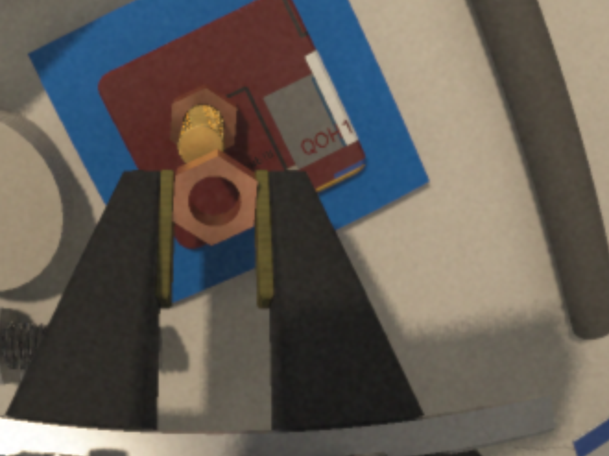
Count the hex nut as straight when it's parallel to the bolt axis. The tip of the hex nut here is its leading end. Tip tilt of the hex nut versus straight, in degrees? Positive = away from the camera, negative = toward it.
+4°
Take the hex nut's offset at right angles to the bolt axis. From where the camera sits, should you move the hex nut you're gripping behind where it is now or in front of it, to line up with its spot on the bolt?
In front
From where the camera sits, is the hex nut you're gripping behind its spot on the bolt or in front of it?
Behind
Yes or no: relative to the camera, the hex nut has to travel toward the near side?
Yes
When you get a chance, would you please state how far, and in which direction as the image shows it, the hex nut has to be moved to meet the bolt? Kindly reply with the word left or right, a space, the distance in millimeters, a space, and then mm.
left 3 mm
